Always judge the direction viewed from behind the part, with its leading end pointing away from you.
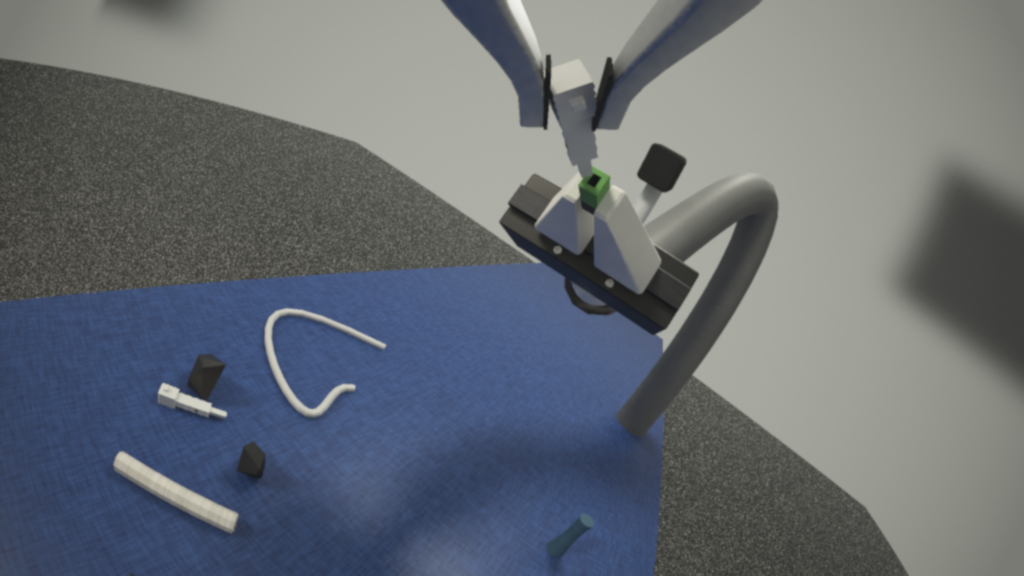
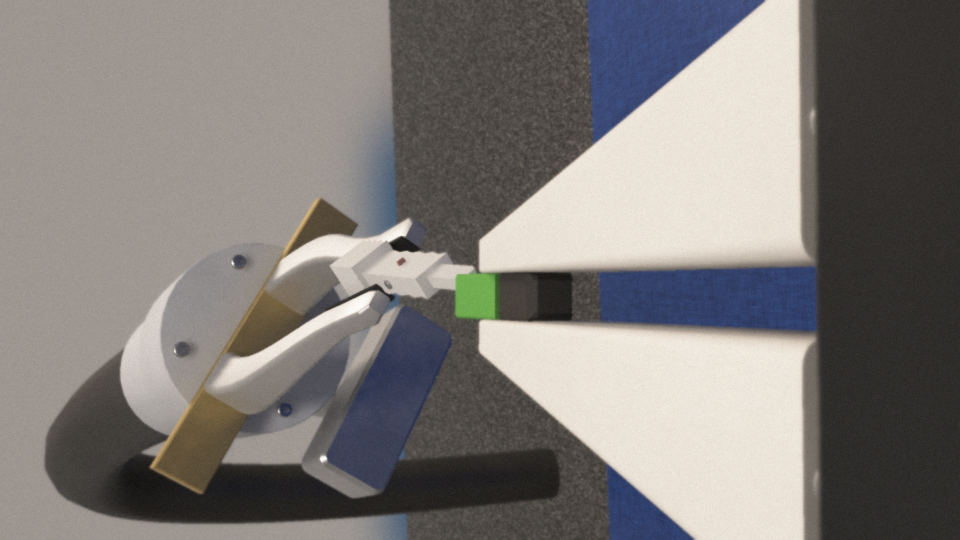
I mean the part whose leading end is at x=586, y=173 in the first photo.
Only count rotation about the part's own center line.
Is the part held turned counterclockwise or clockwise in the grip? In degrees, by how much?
Counterclockwise, 18°
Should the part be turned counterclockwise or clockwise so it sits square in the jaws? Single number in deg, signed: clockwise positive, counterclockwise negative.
+18
